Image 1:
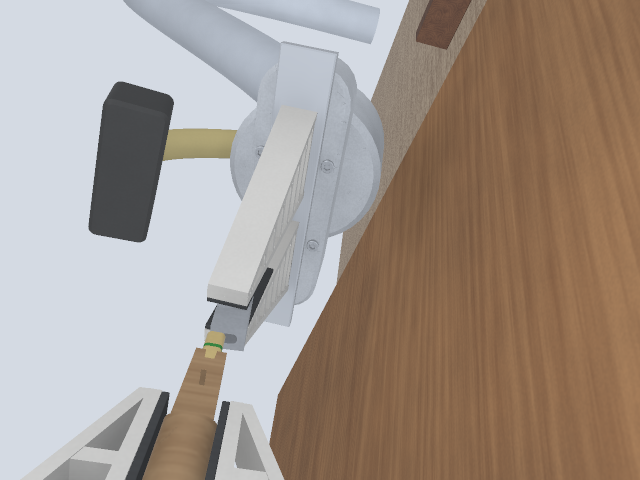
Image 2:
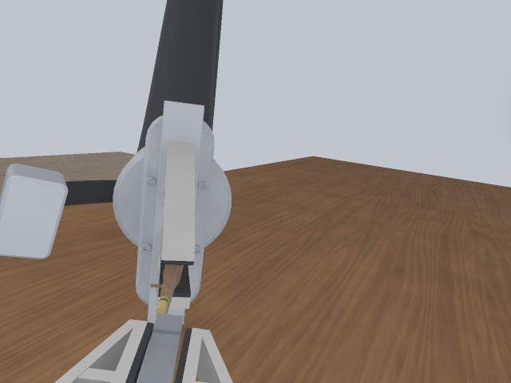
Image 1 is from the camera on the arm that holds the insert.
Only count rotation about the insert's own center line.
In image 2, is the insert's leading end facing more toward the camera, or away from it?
toward

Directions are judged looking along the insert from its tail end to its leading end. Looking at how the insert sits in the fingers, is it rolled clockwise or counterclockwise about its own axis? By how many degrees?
0°
